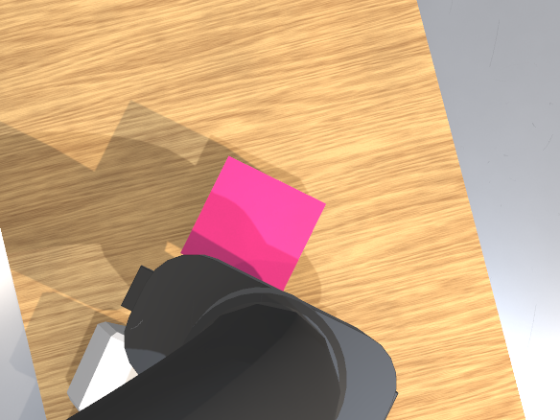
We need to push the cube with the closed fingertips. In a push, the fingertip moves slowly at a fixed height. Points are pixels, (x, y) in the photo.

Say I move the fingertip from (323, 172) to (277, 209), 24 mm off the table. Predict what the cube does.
It slides along with almost no turn.

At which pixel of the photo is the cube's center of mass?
(253, 229)

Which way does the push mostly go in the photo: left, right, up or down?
left
